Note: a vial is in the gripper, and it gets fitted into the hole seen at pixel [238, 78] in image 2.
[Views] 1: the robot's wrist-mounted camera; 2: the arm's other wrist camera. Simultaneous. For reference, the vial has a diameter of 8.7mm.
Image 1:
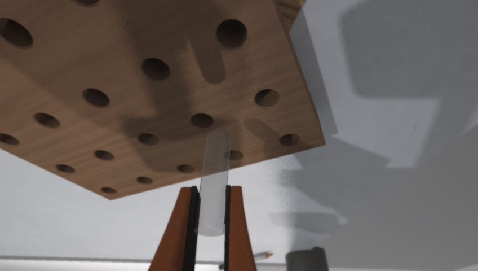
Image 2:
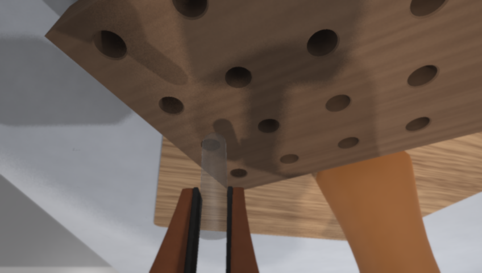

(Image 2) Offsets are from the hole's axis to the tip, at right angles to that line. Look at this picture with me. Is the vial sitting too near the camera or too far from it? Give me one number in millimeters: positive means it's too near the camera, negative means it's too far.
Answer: -14 mm
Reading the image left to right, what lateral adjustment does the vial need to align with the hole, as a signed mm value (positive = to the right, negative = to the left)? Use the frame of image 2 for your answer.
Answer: +9 mm
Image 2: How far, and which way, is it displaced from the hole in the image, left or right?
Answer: 9 mm left
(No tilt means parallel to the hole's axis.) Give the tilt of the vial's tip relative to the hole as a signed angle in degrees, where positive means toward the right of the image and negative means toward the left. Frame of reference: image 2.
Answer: -2°
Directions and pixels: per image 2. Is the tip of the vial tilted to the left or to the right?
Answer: The tip is tilted to the left.
